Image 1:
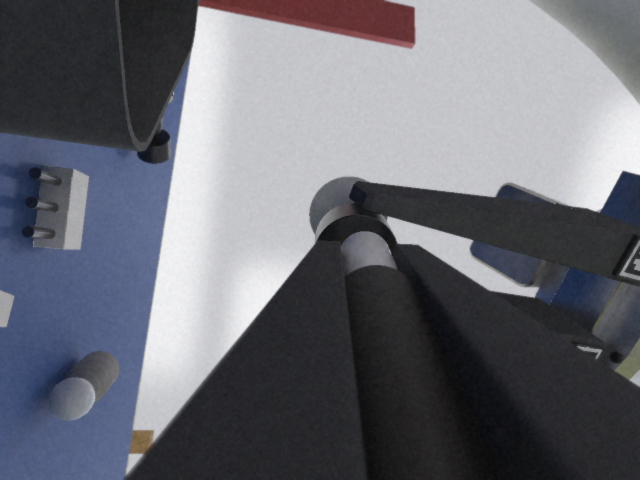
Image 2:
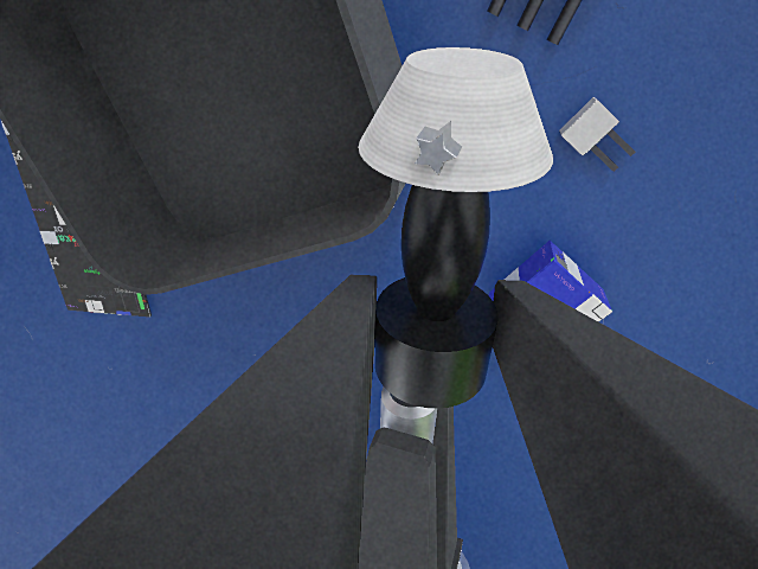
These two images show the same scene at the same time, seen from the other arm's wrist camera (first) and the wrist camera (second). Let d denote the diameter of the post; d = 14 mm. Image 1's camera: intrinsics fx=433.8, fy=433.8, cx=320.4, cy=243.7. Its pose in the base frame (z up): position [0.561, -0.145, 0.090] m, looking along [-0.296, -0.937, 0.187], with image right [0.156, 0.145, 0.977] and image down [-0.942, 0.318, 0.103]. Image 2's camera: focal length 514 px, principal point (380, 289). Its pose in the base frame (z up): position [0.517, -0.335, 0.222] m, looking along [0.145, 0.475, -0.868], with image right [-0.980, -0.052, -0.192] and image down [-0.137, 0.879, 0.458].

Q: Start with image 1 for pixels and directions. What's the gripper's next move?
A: Move the held piece 0.002 m right and 0.003 m closer to the camera. Then push it straight on.

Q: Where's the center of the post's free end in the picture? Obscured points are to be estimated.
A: (363, 253)

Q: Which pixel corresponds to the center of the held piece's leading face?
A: (356, 256)

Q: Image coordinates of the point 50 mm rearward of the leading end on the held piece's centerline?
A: (348, 216)

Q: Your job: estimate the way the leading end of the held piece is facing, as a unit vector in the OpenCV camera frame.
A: [-0.01, 0.30, -0.95]

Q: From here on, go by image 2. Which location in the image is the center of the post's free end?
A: (410, 390)

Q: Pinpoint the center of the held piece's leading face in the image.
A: (430, 365)

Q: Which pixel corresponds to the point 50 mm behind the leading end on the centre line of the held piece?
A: (453, 159)

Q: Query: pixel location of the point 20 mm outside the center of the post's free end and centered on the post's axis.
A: (415, 328)

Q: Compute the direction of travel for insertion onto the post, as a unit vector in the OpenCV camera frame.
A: [-0.02, 0.79, 0.62]

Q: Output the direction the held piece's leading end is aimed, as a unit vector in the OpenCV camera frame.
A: [-0.02, 0.79, 0.61]

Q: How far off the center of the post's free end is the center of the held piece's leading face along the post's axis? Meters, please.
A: 0.009 m

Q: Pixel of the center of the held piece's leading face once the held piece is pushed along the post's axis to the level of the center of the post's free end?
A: (427, 390)

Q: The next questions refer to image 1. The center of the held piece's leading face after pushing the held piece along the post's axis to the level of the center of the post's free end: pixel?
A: (358, 266)
